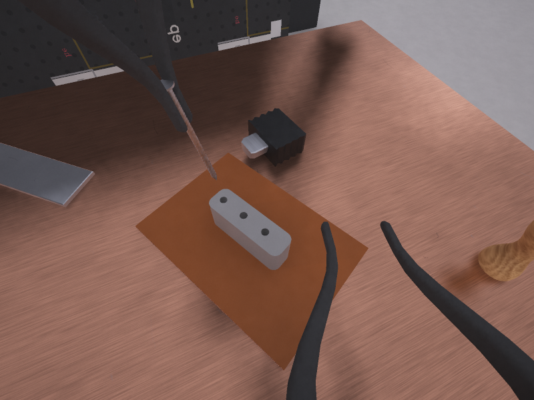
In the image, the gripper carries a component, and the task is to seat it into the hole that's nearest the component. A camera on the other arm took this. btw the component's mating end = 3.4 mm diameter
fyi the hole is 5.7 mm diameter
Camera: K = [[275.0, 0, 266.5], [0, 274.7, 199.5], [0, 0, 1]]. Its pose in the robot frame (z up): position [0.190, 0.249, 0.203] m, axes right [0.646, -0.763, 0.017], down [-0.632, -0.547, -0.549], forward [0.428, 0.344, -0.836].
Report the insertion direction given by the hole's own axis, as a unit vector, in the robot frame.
[0.00, 0.00, -1.00]
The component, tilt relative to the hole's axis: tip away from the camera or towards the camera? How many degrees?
2.3 degrees away
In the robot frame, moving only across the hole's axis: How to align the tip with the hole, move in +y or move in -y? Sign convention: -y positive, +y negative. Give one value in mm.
-1
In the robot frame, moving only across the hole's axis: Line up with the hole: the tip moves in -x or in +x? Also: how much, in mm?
3 mm +x
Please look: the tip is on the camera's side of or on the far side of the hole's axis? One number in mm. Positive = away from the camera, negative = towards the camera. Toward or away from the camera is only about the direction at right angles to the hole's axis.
-3
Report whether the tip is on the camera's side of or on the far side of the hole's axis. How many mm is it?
3 mm to the camera's side
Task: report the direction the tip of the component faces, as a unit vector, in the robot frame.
[0.16, -0.06, -0.99]
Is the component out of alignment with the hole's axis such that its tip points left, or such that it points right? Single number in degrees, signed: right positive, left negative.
9.3
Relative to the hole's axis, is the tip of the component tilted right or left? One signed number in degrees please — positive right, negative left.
9.3
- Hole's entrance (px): [223, 199]
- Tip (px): [216, 179]
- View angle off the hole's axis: 34.1 degrees
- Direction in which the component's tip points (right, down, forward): [0.13, 0.48, 0.87]
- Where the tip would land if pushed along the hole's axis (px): [221, 203]
